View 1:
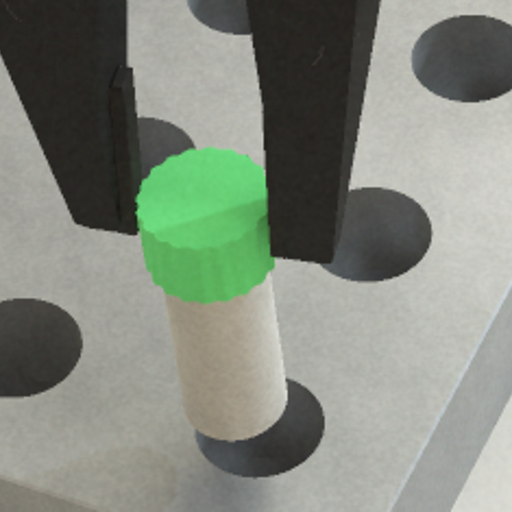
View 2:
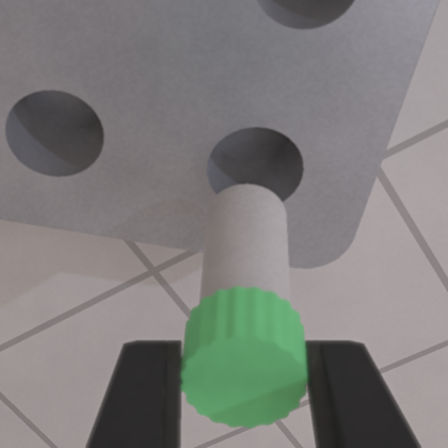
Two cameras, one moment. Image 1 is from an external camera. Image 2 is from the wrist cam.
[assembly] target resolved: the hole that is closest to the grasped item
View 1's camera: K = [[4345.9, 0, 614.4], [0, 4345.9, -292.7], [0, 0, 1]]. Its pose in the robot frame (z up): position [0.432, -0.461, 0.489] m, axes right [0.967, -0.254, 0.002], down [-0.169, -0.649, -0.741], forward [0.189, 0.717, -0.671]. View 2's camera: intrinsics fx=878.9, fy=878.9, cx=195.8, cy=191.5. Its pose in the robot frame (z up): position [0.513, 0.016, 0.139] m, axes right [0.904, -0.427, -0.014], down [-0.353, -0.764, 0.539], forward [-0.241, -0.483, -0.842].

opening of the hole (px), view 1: [259, 425]
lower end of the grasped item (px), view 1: [236, 403]
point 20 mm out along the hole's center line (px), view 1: [252, 335]
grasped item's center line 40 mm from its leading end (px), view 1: [206, 215]
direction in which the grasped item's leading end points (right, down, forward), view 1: [0.04, 0.74, 0.67]
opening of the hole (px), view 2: [255, 169]
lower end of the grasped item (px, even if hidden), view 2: [246, 214]
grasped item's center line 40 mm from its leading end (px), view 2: [243, 366]
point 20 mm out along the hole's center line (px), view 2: [260, 229]
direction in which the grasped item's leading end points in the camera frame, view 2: [0.06, -0.54, 0.84]
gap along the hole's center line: 9 mm
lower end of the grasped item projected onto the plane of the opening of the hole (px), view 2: [244, 187]
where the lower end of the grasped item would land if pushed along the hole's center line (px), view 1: [239, 445]
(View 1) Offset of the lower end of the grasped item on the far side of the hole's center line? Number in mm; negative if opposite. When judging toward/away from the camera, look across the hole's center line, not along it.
-3
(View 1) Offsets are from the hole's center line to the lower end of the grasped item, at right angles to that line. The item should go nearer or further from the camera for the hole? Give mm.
Further, 3 mm.
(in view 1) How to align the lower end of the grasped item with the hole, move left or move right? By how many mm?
right, 3 mm
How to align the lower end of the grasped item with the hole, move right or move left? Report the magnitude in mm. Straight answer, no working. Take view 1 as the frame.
right, 3 mm
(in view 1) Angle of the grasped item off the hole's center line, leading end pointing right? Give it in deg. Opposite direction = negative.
2
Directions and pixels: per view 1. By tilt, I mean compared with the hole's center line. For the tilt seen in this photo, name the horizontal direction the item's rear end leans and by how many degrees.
Left, 2°
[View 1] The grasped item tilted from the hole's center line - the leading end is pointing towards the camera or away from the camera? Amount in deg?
towards, 1°
